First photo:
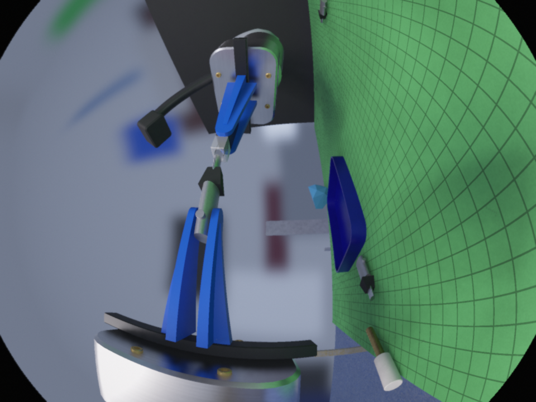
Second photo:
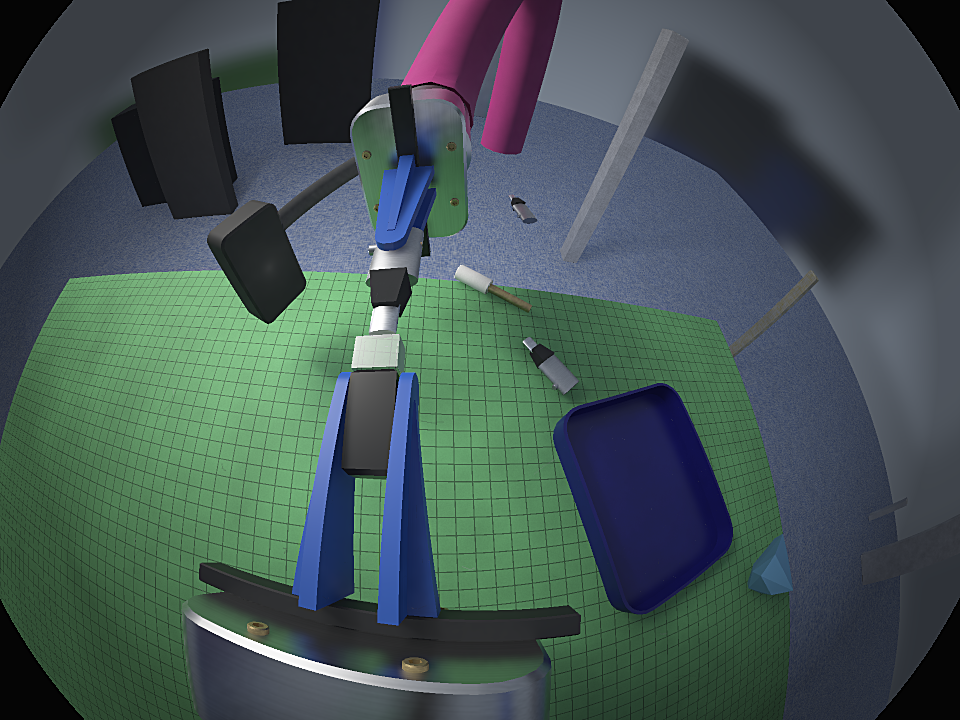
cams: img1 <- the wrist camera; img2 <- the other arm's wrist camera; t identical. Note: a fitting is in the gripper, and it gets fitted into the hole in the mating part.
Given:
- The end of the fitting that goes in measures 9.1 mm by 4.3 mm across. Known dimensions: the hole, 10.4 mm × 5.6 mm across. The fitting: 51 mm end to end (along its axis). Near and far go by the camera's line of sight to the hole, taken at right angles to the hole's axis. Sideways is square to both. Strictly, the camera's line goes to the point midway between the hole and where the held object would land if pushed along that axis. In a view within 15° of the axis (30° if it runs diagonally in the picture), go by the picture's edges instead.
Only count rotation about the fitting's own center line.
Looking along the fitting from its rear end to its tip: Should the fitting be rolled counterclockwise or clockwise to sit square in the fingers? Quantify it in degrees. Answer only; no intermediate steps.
0°

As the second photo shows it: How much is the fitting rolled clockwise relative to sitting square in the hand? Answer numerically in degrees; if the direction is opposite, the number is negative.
0
